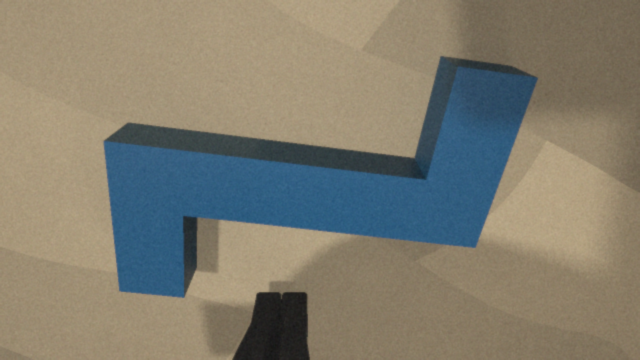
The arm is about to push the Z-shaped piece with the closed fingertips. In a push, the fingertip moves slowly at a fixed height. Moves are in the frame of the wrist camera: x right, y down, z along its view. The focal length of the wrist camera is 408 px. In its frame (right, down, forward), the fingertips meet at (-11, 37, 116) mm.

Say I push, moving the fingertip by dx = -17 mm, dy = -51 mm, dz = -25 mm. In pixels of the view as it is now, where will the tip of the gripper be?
(193, 116)

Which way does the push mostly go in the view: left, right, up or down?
up

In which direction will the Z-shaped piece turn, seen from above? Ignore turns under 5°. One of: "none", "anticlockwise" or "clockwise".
clockwise

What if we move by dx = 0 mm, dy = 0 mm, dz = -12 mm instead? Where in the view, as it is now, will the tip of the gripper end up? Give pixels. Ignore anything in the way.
(278, 325)

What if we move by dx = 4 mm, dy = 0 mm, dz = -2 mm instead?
(296, 313)
